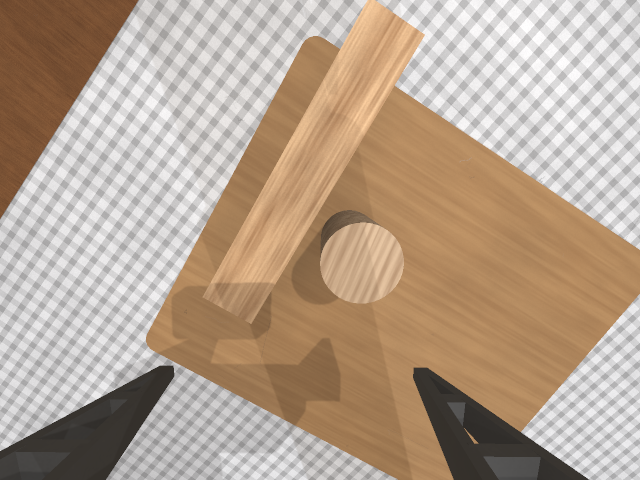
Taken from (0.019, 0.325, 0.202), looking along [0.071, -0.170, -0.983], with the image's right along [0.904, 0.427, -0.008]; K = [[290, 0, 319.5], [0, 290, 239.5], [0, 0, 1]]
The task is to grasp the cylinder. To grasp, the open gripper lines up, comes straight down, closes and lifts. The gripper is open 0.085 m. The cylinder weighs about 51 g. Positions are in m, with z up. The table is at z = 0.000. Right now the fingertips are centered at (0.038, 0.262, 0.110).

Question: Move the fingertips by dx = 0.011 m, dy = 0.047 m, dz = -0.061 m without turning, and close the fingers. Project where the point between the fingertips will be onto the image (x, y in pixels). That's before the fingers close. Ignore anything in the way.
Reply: (359, 237)

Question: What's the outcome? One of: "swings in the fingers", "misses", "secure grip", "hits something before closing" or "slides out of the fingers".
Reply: secure grip
